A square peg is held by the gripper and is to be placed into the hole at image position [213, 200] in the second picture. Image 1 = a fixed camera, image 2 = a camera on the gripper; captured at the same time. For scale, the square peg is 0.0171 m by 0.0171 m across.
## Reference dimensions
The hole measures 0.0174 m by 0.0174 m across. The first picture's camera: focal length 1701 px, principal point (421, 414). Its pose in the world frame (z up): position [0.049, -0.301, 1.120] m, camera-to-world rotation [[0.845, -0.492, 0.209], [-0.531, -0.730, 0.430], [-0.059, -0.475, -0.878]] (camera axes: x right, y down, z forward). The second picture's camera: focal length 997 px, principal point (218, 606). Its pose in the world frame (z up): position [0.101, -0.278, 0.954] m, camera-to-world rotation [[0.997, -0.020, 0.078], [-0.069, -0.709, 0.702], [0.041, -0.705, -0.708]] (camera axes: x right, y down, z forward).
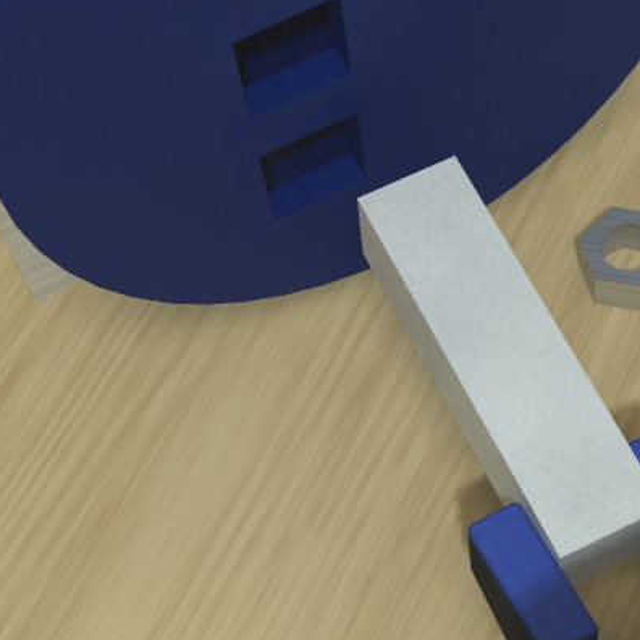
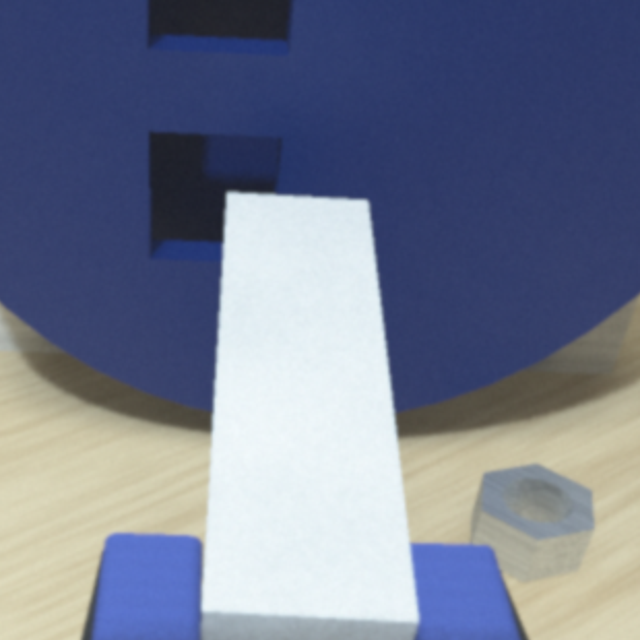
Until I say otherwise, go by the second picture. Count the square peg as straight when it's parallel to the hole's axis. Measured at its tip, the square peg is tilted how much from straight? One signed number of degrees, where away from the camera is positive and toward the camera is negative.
-5°
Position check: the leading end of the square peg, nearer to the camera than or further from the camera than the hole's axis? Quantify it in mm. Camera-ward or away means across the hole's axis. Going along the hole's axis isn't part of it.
3 mm further
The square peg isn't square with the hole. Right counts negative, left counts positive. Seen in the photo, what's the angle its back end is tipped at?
2°
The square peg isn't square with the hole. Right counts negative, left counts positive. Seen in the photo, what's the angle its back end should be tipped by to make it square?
-2°
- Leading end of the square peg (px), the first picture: (407, 205)
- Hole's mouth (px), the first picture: (314, 168)
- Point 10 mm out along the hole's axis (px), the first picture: (342, 211)
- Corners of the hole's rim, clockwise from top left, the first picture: (259, 157), (357, 112), (366, 177), (274, 221)
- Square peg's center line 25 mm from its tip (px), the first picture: (479, 328)
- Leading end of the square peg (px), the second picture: (290, 260)
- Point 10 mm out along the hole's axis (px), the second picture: (212, 233)
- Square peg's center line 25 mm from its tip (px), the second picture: (293, 381)
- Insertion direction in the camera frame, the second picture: [0.00, -0.71, 0.71]
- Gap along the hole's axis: 13 mm
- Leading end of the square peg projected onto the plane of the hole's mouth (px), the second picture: (286, 216)
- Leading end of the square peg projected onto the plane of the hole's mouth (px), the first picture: (370, 149)
